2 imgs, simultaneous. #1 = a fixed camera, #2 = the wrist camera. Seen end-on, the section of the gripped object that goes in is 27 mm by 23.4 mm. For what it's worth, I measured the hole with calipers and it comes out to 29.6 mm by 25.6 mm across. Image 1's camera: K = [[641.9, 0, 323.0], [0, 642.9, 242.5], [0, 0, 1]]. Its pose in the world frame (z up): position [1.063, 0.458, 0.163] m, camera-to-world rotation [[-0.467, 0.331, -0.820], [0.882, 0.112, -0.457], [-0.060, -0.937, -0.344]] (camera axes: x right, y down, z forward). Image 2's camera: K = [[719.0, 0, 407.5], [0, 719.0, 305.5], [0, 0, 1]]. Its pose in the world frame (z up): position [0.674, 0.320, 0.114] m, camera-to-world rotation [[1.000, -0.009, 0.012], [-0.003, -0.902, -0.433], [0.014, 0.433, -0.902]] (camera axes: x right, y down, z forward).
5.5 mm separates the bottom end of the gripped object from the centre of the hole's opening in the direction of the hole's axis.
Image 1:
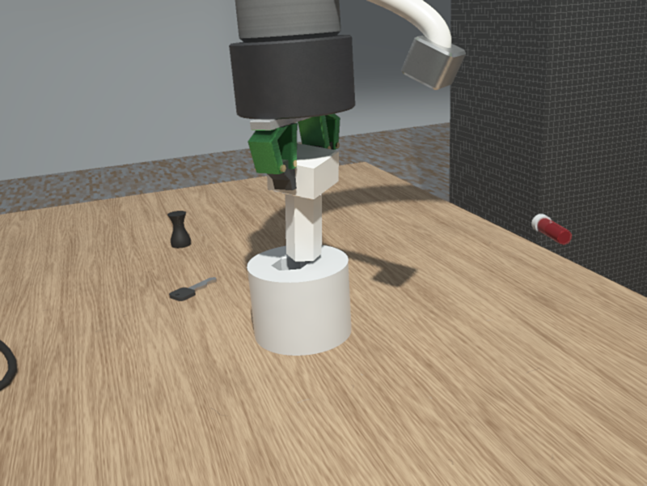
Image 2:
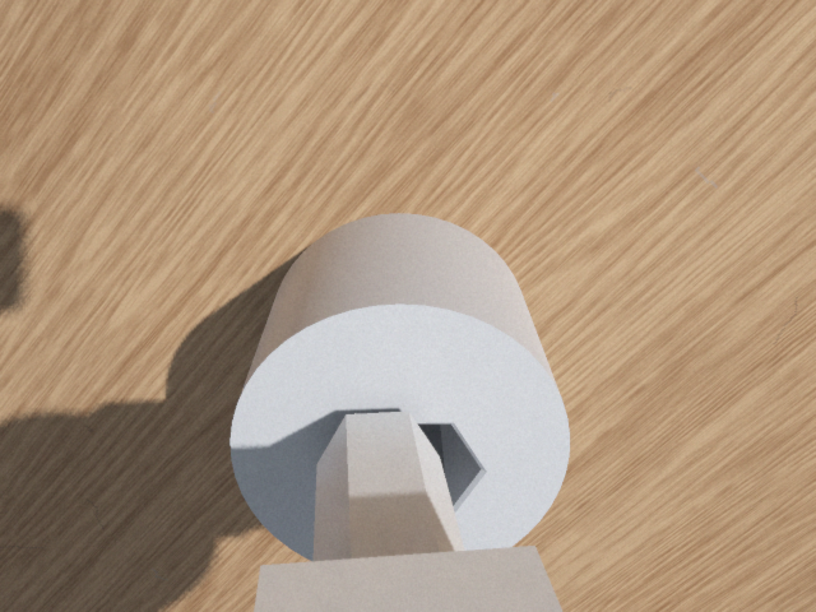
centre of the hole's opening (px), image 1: (289, 263)
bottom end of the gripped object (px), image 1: (304, 253)
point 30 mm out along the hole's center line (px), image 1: (286, 225)
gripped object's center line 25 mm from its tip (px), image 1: (303, 224)
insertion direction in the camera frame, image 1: [0.06, 0.94, 0.34]
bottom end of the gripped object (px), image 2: (378, 460)
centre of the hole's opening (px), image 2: (418, 472)
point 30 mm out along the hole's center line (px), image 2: (422, 572)
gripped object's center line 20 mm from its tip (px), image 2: (384, 514)
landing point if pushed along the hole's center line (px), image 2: (379, 445)
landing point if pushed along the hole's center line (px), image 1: (304, 260)
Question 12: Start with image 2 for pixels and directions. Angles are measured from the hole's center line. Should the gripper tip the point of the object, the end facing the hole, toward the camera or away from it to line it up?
Toward the camera
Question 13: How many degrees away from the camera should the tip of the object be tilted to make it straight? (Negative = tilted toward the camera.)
-7°
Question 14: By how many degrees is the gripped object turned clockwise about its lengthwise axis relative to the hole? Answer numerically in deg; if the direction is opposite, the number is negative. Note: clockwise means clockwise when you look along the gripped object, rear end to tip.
0
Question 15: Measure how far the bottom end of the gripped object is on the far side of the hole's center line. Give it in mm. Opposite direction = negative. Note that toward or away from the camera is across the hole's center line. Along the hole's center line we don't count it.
-8
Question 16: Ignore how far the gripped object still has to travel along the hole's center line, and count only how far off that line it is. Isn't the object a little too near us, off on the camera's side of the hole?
Yes
